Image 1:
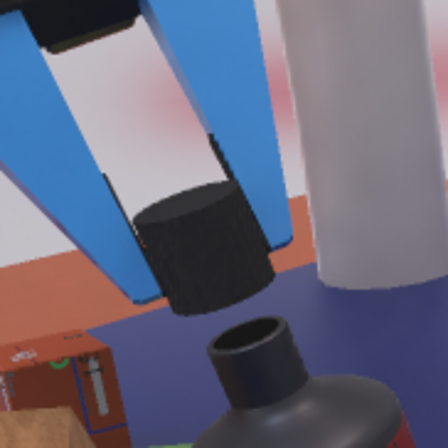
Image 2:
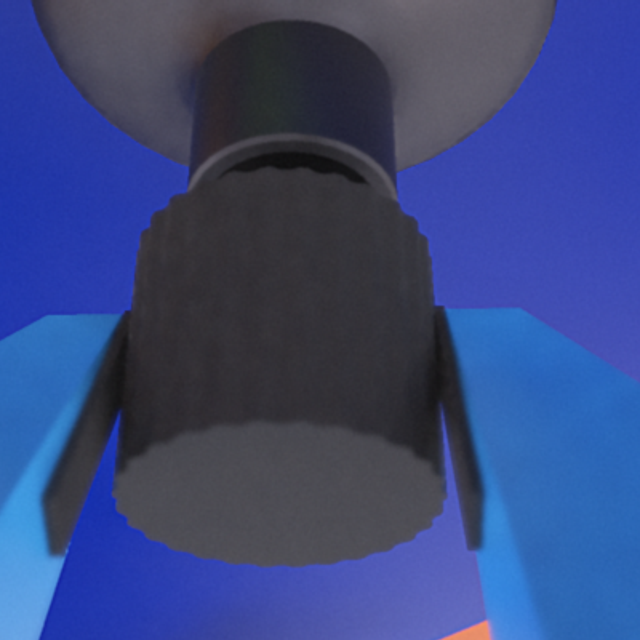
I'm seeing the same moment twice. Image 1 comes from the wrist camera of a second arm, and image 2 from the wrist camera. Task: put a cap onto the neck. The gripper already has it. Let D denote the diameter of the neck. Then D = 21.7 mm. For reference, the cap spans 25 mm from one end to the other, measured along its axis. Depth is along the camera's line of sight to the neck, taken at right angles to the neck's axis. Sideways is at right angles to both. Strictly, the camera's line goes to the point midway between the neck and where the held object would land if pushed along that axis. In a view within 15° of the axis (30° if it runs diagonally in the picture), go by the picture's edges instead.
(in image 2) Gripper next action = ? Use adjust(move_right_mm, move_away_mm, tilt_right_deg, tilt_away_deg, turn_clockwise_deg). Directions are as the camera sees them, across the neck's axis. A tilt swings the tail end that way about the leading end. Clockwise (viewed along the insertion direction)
adjust(0.6, 4.8, 0, 0, 0)
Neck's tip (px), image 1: (246, 333)
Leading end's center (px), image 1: (224, 292)
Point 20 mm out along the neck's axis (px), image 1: (215, 262)
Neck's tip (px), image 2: (292, 211)
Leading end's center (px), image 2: (285, 267)
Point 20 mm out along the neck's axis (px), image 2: (290, 376)
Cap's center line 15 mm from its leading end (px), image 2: (282, 404)
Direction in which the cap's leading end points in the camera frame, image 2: [-0.02, -0.85, 0.52]
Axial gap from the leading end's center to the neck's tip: 11 mm
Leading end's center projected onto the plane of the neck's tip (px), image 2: (286, 179)
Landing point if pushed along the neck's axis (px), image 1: (240, 329)
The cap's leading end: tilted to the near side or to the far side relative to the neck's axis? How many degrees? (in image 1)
0°
